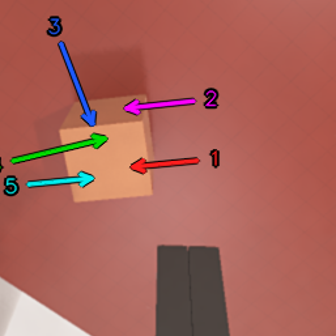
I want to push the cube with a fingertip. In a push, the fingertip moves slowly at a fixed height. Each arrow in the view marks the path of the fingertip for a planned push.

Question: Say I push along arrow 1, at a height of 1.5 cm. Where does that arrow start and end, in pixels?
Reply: From [196, 160] to [133, 166]

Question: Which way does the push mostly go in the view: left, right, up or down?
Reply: left

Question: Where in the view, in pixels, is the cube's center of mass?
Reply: [111, 145]

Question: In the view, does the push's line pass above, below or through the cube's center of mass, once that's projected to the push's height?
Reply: Below it

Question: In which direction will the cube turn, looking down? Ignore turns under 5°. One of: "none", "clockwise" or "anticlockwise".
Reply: clockwise
